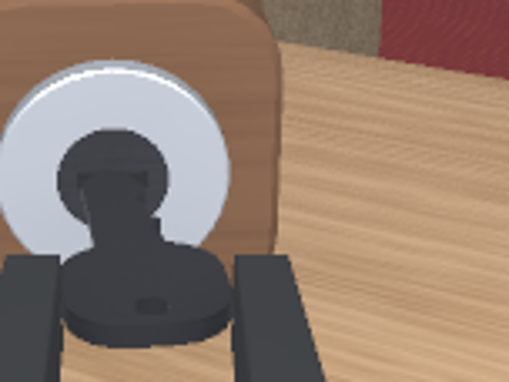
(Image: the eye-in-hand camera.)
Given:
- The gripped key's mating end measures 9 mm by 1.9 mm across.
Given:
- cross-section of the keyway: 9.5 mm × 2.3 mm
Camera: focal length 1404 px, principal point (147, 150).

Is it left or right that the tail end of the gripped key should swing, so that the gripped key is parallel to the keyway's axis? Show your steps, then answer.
Tip at (113, 176)
30 mm back along its center line: (142, 285)
If it were straight, that would be at (122, 287)
The difference has a component of 20.6 px right
At about 8.84 px/mm, that's 20.6 / 8.84 = 2.3 mm
Its tail end leans asin(2.3 / 30) = 4° that way, so its tip points left
Answer: Left
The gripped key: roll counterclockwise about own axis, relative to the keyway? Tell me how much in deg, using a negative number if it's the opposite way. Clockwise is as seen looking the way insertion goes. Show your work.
Across its tip, its midline runs from (103, 177) to (123, 176)
Matched to the keyway, that would run from (103, 177) to (123, 176)
So it's rolled about 0°
Answer: 0
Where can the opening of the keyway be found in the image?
(113, 180)
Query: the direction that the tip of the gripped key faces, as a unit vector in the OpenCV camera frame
[-0.13, -0.39, 0.91]
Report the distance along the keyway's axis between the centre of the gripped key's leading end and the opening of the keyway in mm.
0.3 mm
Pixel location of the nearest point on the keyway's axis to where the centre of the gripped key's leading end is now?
(113, 181)
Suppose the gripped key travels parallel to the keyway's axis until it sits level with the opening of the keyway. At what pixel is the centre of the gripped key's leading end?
(113, 176)
